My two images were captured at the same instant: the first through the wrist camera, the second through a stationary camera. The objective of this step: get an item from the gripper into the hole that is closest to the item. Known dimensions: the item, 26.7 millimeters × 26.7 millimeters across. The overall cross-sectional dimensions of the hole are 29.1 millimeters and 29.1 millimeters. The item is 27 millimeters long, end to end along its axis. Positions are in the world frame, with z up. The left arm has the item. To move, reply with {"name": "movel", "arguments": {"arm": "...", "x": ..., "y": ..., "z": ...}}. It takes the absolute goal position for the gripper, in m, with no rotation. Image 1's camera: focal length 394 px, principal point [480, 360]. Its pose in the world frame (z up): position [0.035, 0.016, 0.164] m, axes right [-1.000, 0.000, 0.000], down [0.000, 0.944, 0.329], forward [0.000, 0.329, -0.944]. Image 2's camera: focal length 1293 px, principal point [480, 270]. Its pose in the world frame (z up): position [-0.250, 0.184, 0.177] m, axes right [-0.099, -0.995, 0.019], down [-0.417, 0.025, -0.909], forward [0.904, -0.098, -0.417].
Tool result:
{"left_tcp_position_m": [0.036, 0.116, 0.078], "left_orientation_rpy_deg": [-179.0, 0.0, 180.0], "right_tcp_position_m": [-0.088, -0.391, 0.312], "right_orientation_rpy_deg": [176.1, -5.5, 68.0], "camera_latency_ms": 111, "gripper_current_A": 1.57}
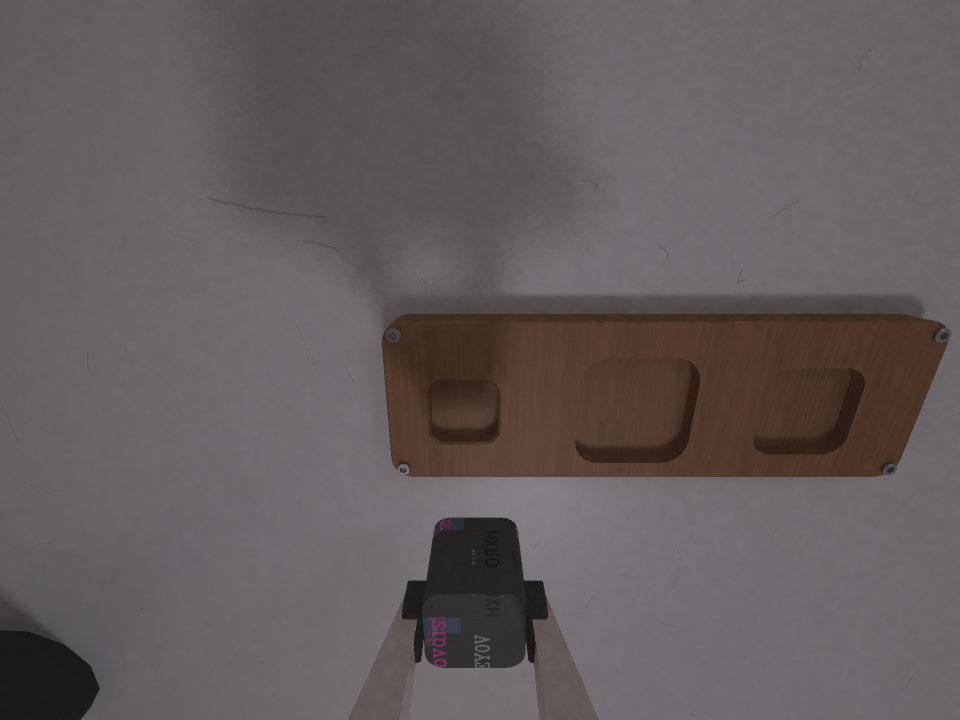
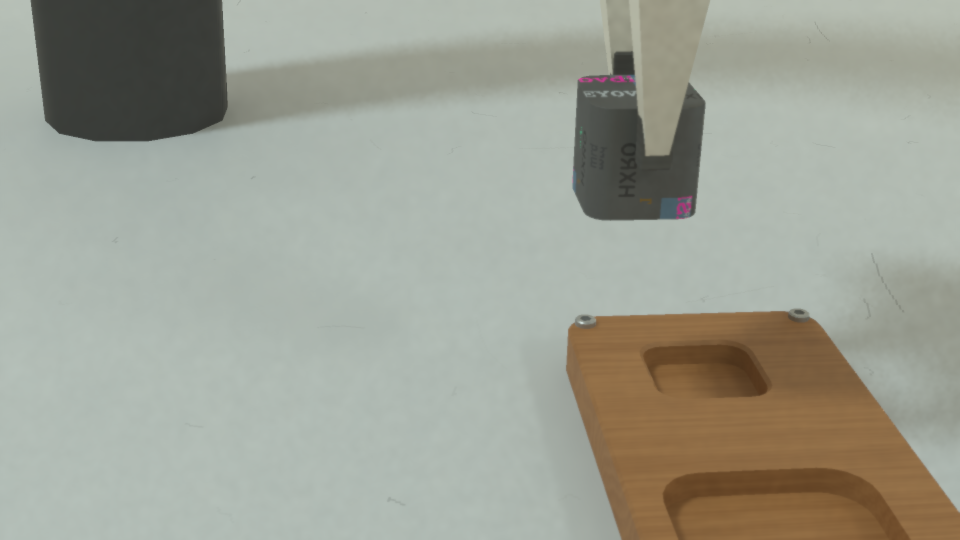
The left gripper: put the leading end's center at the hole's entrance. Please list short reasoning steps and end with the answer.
Now at [0.036, 0.116, 0.078]
Move by [0.005, -0.024, -0.050]
x: 0.036 + 0.005 = 0.041
y: 0.116 - 0.024 = 0.092
z: 0.078 - 0.050 = 0.028
Final answer: {"name": "movel", "arguments": {"arm": "left", "x": 0.041, "y": 0.092, "z": 0.028}}

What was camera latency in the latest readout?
111 ms

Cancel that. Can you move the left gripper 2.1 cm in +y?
{"name": "movel", "arguments": {"arm": "left", "x": 0.036, "y": 0.137, "z": 0.078}}
